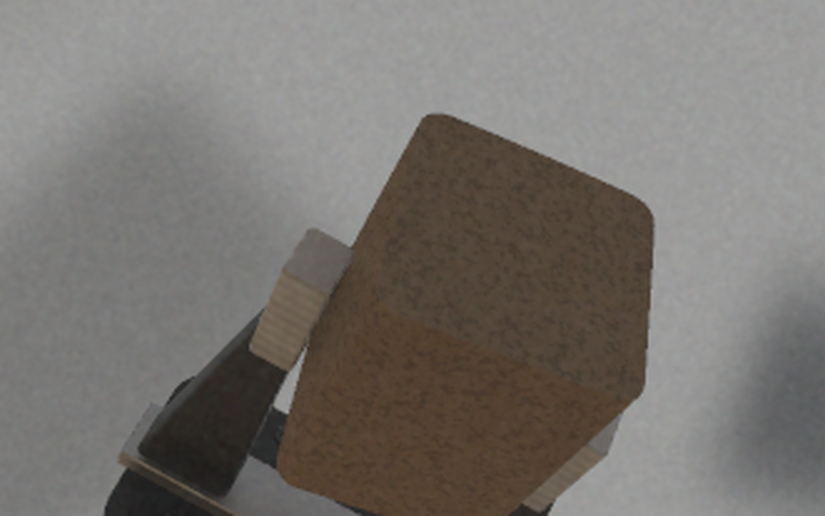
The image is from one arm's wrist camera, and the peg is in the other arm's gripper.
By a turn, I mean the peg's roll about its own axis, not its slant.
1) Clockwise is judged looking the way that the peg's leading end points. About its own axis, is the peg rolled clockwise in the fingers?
Yes
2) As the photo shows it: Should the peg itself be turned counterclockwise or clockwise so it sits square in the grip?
Clockwise
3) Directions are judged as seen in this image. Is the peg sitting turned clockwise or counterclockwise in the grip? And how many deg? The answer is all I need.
Counterclockwise, 12°
